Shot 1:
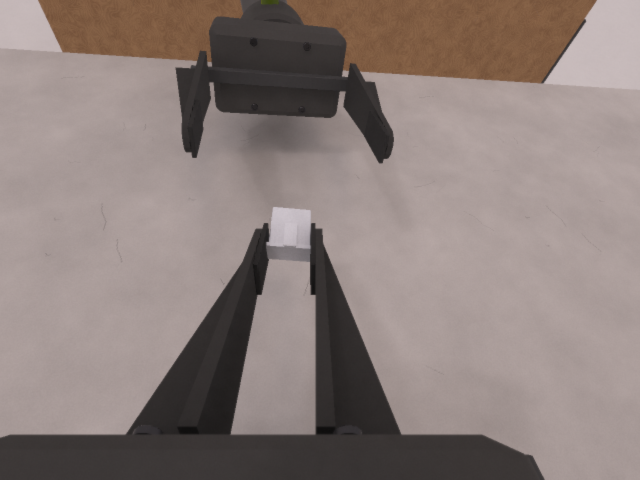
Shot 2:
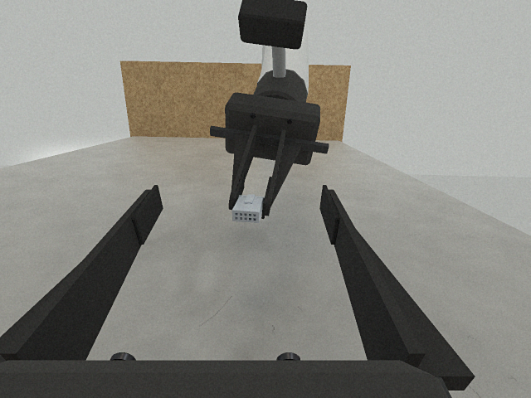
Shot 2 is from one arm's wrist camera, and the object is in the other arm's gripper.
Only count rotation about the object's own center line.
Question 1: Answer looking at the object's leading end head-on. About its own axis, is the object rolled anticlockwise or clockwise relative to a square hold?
anticlockwise
